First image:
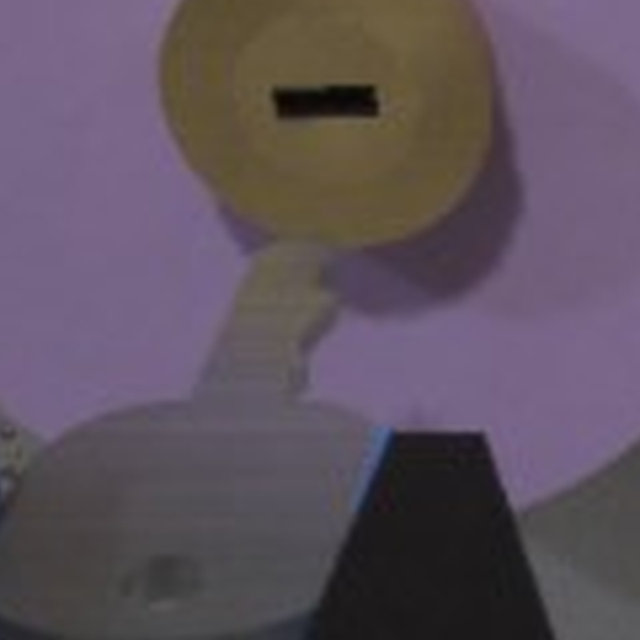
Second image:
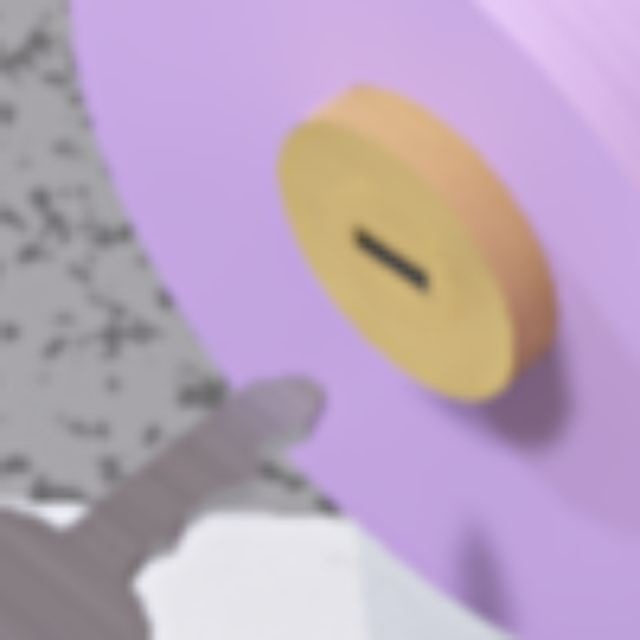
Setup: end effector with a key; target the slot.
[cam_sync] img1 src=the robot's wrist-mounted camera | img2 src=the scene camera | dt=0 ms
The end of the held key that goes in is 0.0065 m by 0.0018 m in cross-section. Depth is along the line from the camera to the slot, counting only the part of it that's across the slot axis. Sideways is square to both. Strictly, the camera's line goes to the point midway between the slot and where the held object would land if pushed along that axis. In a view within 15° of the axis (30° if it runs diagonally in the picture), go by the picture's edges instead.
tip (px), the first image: (315, 244)
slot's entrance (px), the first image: (325, 102)
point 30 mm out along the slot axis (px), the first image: (221, 333)
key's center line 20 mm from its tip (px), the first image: (246, 412)
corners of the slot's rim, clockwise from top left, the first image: (271, 88), (374, 84), (379, 116), (277, 119)
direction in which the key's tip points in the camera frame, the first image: [0.00, -0.57, 0.82]
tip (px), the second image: (316, 389)
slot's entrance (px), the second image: (392, 260)
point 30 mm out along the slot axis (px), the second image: (71, 514)
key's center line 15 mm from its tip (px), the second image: (156, 515)
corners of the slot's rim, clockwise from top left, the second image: (354, 223), (429, 273), (431, 297), (357, 247)
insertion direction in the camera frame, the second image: [0.72, -0.48, 0.49]
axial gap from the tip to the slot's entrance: 8 mm
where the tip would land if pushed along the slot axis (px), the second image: (396, 325)
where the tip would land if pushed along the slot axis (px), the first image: (337, 191)
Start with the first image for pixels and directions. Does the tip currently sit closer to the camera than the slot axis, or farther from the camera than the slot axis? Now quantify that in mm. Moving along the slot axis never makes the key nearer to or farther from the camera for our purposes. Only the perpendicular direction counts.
6 mm farther
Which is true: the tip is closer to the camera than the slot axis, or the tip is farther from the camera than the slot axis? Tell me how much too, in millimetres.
6 mm farther
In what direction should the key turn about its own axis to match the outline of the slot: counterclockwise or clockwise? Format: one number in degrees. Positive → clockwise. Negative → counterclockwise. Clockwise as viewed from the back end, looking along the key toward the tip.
-2
